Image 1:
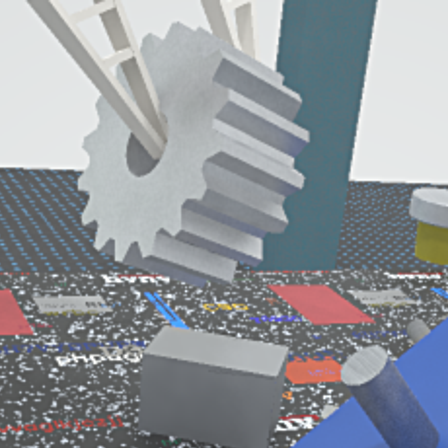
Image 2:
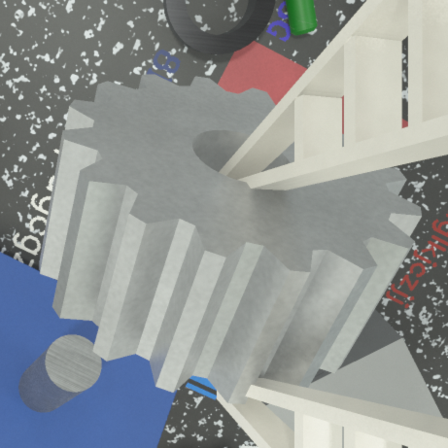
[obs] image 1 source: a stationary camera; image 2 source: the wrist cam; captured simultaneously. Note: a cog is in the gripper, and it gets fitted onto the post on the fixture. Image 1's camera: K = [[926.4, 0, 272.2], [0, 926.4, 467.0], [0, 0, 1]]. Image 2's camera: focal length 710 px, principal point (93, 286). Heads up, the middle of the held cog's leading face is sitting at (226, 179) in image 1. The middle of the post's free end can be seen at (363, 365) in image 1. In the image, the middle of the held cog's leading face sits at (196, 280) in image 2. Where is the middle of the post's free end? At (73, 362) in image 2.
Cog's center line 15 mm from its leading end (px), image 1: (174, 155)
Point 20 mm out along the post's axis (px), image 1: (327, 311)
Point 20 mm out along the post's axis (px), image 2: (98, 343)
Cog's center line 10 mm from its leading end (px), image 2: (214, 229)
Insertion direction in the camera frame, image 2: [-0.28, 0.30, 0.91]
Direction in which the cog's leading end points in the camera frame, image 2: [-0.19, 0.75, 0.63]
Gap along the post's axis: 62.2 mm
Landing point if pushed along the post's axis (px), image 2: (88, 362)
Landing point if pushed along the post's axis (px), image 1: (353, 364)

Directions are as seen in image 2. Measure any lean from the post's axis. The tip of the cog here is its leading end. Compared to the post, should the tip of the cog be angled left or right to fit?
Left.

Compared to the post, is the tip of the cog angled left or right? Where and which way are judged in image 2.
Right.

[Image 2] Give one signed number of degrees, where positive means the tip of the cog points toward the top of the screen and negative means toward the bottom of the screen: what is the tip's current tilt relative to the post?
-30.9

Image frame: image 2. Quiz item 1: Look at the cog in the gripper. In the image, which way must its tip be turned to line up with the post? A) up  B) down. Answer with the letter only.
A

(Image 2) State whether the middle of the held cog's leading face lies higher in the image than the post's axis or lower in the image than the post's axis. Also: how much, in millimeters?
0.3 mm higher

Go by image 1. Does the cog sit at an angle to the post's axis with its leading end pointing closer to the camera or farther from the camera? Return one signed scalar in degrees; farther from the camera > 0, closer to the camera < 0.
20.0

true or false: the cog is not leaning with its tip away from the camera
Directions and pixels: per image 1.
false
